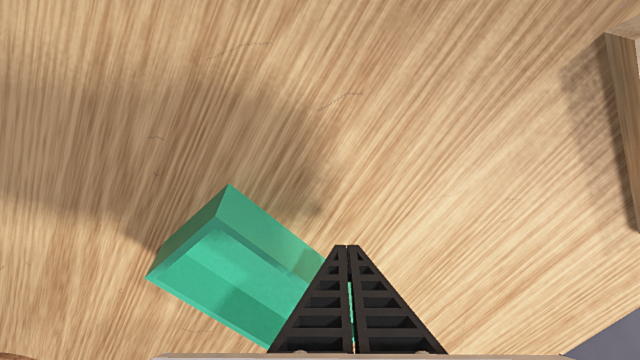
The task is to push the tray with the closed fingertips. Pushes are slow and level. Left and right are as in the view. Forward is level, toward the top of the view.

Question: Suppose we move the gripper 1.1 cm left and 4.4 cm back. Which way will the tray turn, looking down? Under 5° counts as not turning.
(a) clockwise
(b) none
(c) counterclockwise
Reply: a

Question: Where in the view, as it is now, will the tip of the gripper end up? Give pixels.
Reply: [322, 309]

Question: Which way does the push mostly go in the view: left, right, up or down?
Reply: down

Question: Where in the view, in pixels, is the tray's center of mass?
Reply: [270, 281]

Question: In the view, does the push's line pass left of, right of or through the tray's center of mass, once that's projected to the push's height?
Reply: Right of it
